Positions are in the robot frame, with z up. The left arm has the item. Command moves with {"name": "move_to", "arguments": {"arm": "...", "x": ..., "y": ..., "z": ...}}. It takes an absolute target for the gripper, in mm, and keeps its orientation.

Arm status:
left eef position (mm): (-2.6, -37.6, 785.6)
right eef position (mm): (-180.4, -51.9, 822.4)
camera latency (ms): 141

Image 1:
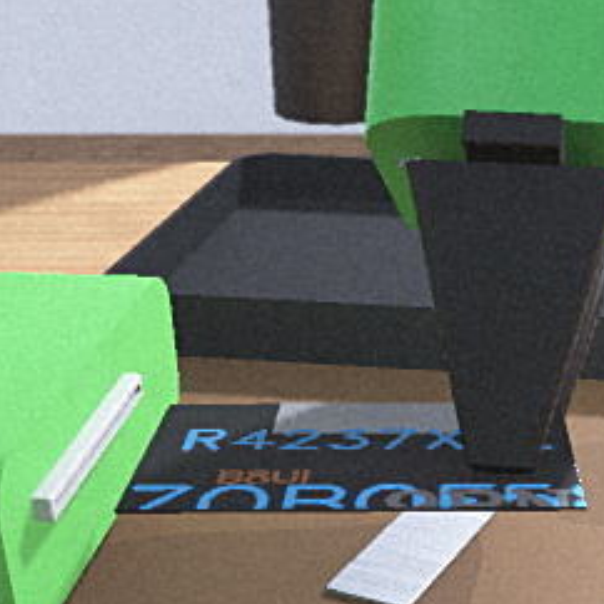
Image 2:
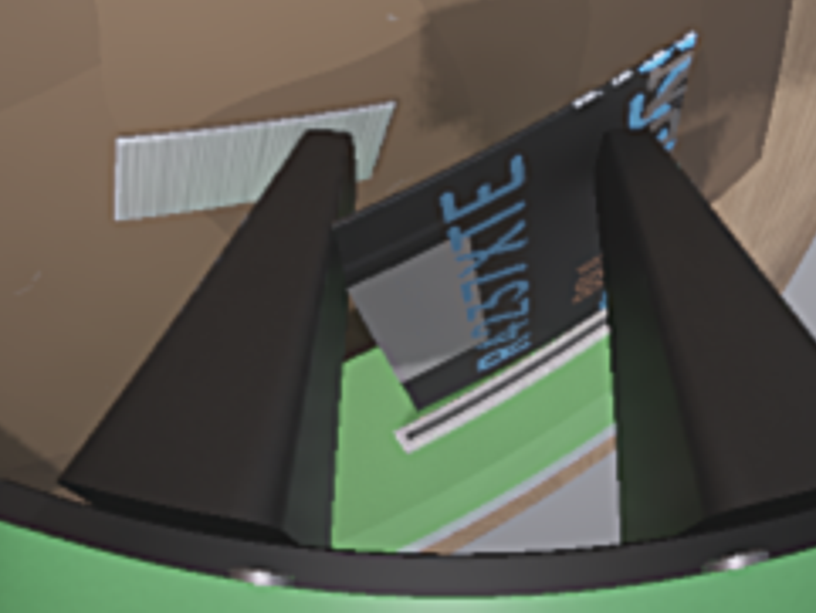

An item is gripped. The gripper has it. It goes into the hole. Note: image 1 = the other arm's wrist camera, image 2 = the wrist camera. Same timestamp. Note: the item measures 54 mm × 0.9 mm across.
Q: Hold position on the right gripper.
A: {"name": "move_to", "arguments": {"arm": "right", "x": -180.4, "y": -51.9, "z": 822.4}}
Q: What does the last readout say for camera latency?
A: 141 ms
